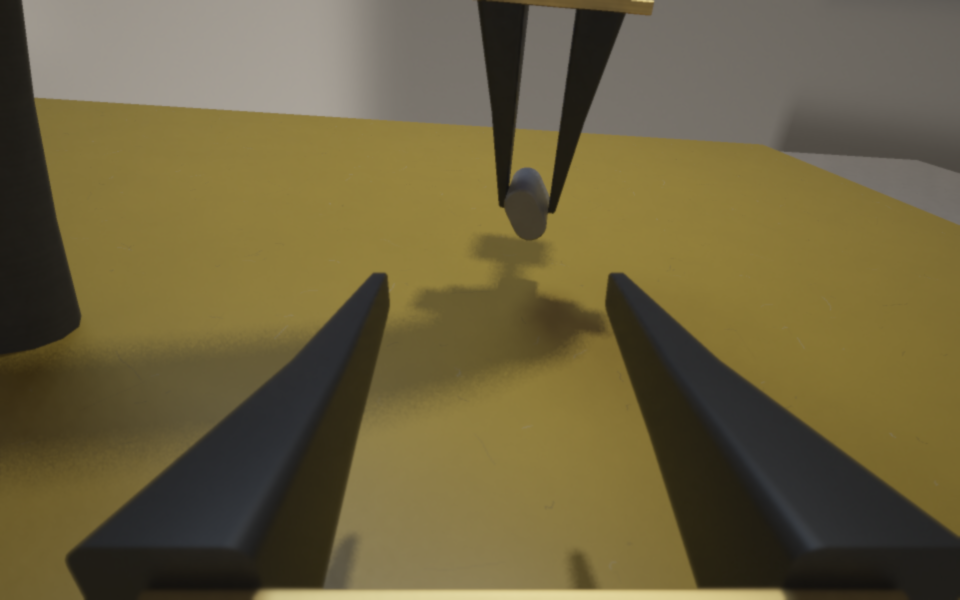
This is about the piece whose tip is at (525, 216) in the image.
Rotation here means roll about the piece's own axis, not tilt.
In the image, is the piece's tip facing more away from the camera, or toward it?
Toward

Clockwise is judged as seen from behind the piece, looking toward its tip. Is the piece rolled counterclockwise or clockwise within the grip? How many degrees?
31° clockwise

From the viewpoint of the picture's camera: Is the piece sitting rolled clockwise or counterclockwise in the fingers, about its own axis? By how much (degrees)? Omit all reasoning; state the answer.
31° counterclockwise

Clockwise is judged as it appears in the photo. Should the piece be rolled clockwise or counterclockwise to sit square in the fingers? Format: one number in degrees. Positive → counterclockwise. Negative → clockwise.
-31

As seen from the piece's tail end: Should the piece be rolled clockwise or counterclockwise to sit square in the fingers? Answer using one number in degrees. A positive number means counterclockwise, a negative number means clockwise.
31
